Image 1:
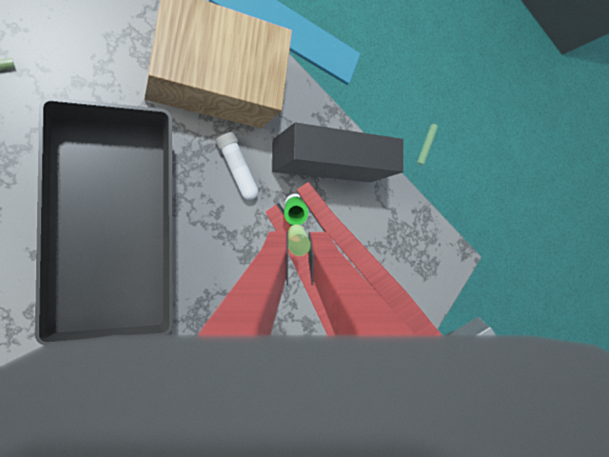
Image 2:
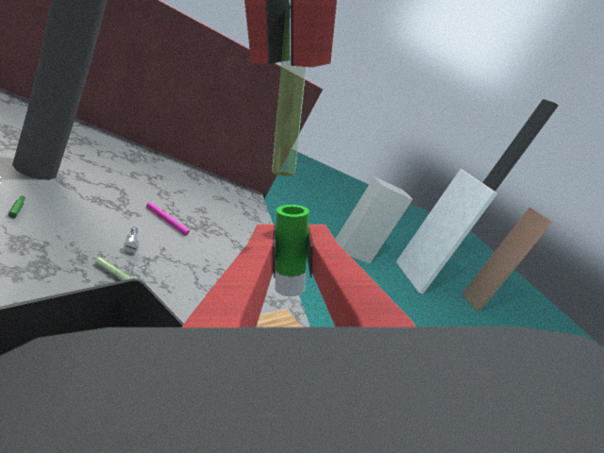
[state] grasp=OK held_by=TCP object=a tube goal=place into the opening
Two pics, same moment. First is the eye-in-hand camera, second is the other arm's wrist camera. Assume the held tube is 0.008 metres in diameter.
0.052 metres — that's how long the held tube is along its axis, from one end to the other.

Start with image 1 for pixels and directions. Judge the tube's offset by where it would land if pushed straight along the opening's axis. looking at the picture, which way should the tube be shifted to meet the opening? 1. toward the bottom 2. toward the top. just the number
2

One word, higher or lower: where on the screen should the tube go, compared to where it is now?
higher

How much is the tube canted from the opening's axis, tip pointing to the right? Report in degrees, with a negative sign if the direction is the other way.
0.0

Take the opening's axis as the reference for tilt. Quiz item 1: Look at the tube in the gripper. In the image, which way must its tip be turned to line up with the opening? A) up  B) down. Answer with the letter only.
A

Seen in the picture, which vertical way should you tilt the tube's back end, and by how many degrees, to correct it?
Down, 6.7°
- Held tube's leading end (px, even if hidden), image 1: (296, 232)
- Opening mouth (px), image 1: (296, 213)
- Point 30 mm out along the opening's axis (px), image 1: (297, 224)
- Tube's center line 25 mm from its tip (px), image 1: (297, 237)
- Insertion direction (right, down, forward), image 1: [-0.02, -0.19, 0.98]
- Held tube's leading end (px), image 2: (283, 173)
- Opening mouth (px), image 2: (292, 210)
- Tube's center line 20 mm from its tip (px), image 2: (289, 114)
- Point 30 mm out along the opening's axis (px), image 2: (296, 129)
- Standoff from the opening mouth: 0.0156 m
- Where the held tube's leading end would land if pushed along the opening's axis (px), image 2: (282, 215)
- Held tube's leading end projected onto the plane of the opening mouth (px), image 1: (296, 226)

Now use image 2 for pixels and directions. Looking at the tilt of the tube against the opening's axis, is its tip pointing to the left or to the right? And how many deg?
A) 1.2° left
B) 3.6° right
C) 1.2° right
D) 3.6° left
D

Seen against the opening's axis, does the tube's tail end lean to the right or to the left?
Right
